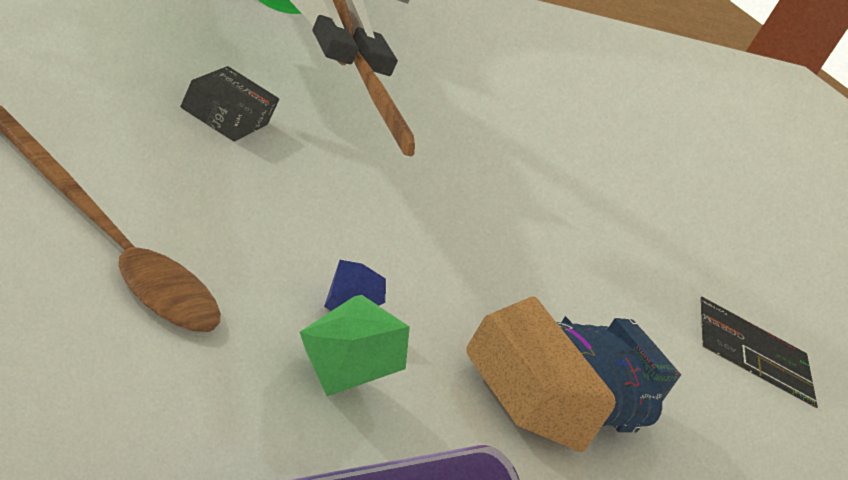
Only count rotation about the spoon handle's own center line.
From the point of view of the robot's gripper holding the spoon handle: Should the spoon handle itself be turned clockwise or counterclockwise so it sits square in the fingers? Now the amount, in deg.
20 degrees counterclockwise

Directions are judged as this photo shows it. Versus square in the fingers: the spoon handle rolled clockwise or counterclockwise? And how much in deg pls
20 degrees counterclockwise

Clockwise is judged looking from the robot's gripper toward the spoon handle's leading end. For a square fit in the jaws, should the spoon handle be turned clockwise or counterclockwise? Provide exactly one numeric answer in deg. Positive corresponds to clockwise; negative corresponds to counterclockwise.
-20

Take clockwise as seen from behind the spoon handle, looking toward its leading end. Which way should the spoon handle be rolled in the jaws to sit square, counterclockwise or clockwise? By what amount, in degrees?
20 degrees counterclockwise
